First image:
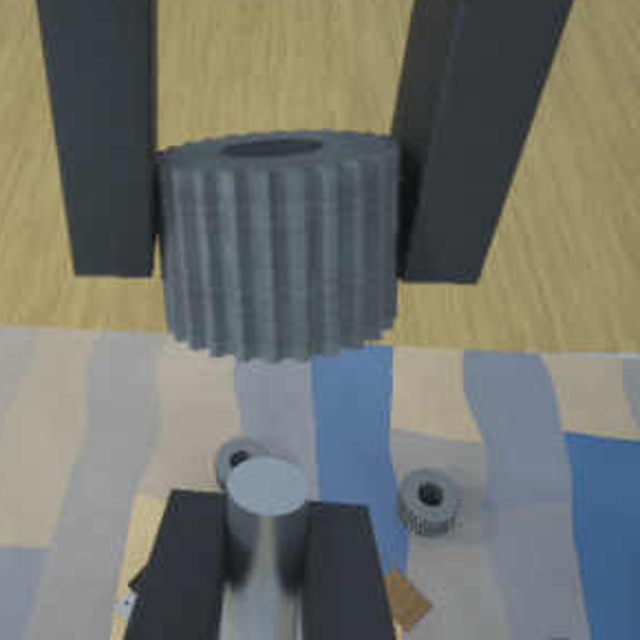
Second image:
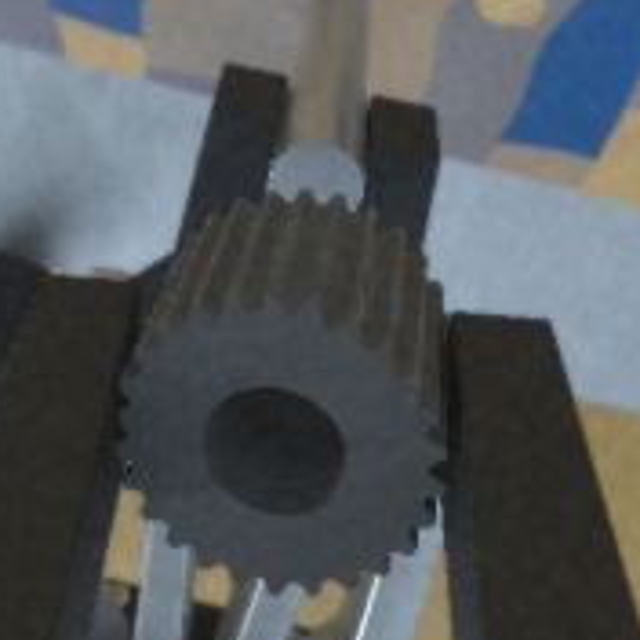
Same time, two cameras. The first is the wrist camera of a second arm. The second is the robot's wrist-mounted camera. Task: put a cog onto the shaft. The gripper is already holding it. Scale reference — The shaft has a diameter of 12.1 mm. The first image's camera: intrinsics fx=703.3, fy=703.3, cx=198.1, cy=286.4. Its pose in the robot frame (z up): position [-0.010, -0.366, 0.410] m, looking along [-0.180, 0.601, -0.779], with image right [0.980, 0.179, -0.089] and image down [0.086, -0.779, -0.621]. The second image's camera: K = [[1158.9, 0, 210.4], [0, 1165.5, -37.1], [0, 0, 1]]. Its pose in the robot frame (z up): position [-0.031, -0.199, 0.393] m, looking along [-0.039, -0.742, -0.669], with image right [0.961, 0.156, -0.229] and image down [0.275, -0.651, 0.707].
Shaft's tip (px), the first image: (268, 484)
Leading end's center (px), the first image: (279, 313)
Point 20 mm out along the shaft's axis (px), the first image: (274, 371)
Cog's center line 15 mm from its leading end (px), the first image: (274, 201)
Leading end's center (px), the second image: (305, 319)
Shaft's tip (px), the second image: (316, 184)
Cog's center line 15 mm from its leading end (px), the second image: (284, 406)
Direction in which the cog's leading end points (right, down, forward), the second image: [0.21, -0.24, 0.95]
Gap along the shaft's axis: 28 mm
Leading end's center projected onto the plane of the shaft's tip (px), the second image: (320, 174)
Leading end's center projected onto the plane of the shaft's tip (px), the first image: (270, 477)
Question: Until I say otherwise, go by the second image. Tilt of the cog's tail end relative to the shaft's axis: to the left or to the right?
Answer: Left
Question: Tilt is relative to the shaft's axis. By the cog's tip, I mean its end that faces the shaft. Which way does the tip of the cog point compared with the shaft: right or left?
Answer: Right
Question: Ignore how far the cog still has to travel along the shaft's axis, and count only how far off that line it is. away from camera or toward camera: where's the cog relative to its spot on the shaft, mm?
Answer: toward camera, 1 mm
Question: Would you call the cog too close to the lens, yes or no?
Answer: Yes
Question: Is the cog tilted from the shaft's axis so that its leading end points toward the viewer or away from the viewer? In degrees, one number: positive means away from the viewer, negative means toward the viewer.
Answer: 7
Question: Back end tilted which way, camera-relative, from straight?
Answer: Toward the camera.
